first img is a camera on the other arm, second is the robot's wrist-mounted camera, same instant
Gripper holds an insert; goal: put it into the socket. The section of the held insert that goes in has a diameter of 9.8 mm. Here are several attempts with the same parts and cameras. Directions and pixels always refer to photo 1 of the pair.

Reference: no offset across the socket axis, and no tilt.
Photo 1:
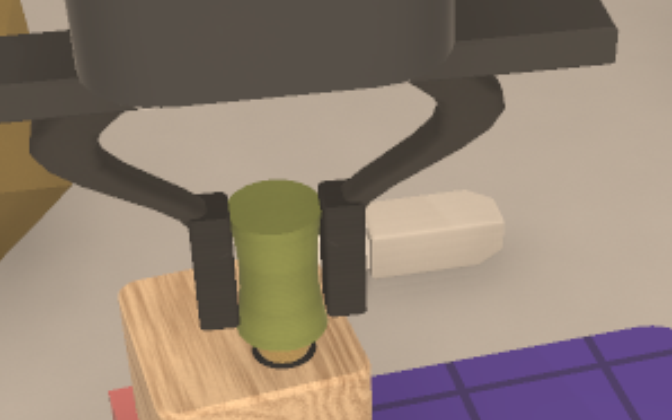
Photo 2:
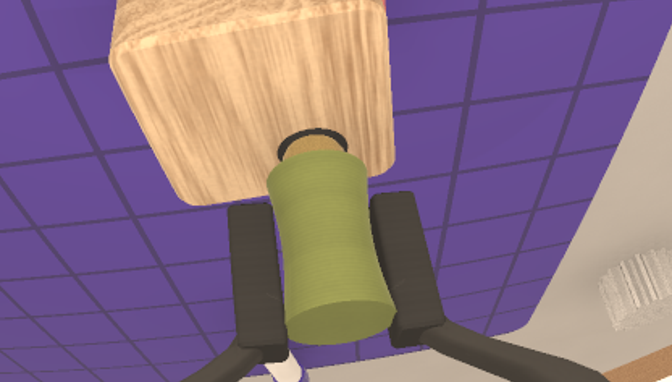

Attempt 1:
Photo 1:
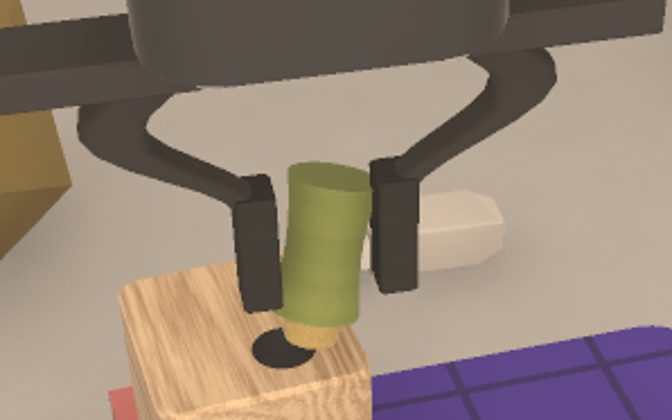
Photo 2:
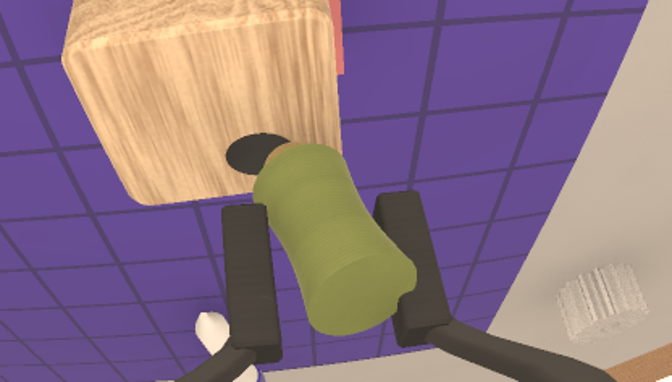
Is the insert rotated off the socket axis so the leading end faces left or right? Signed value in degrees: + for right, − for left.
-11
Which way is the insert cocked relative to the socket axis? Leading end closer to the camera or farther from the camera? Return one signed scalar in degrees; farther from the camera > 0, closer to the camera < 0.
-17
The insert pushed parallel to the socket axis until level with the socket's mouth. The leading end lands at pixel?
(310, 346)
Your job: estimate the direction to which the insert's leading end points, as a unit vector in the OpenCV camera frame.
[-0.15, 0.90, 0.42]

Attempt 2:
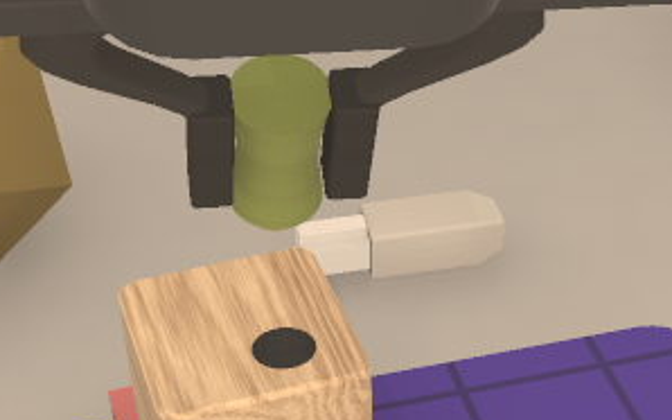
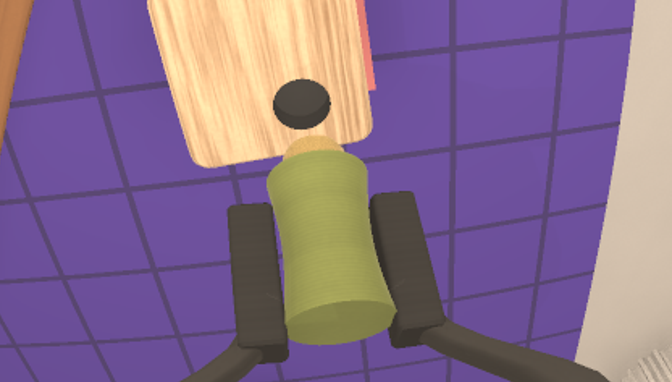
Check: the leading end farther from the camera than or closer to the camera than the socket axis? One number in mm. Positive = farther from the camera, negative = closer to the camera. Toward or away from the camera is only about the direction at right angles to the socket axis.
5
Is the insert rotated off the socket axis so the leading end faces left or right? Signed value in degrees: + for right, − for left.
-4
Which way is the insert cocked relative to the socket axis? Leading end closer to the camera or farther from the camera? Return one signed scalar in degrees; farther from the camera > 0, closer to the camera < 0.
20
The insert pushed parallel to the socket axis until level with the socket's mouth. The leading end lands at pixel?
(282, 328)
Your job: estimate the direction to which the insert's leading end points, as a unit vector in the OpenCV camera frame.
[-0.06, 0.47, 0.88]

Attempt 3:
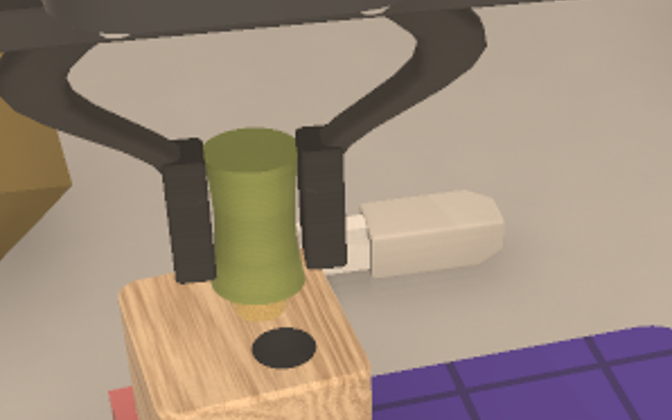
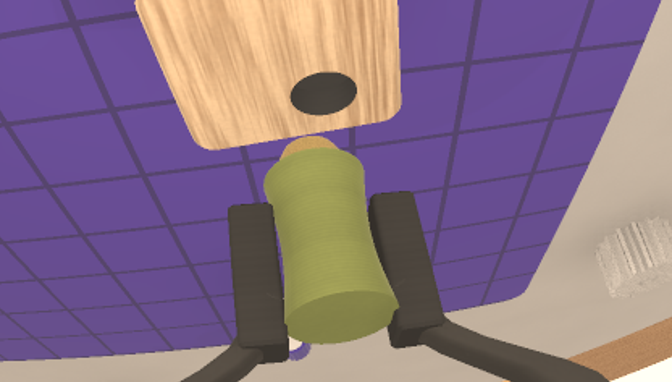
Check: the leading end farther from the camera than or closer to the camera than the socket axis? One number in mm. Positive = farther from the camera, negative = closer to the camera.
-2
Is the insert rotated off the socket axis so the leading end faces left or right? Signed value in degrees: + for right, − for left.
-1
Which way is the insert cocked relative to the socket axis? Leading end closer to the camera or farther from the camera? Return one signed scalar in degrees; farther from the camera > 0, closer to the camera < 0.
-6
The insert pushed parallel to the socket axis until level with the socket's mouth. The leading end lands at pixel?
(264, 356)
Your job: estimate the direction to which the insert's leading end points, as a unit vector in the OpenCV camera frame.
[0.02, 0.81, 0.59]

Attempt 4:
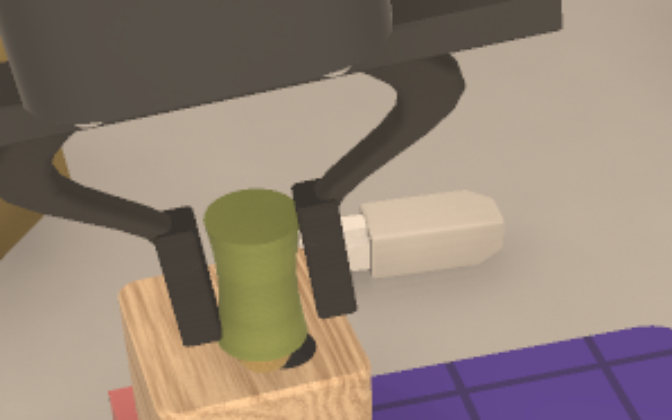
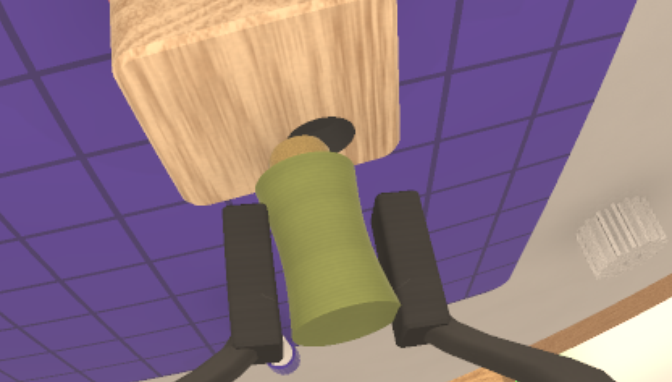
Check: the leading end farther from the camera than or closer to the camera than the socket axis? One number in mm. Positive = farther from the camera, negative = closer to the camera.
-2
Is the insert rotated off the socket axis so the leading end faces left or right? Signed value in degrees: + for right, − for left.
0
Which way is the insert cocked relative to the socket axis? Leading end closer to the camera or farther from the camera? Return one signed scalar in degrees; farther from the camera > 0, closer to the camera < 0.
0
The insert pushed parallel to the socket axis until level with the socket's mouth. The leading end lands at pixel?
(263, 357)
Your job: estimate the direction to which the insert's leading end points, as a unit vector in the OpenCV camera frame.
[0.03, 0.74, 0.67]

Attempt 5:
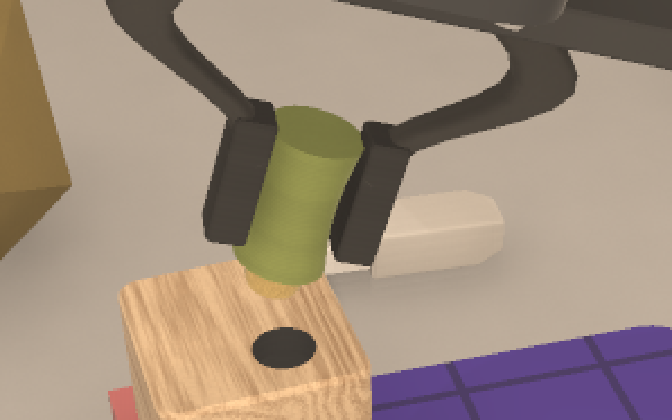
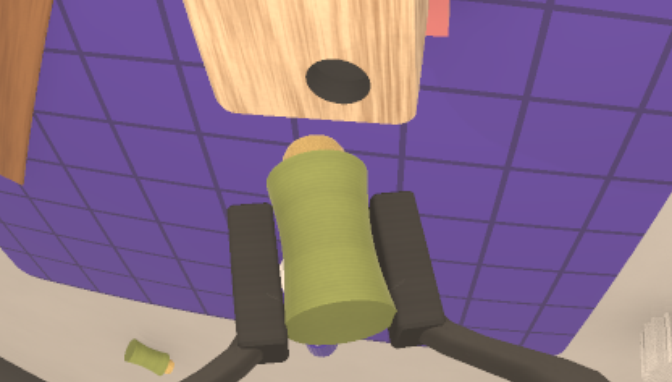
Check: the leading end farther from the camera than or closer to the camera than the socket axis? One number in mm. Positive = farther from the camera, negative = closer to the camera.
-1
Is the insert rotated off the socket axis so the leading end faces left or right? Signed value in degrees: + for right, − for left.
-18
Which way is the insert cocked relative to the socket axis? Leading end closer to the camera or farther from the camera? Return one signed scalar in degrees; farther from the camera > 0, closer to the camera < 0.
-3
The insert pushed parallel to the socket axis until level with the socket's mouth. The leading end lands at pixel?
(275, 351)
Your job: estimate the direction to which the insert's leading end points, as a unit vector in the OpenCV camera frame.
[-0.27, 0.76, 0.59]
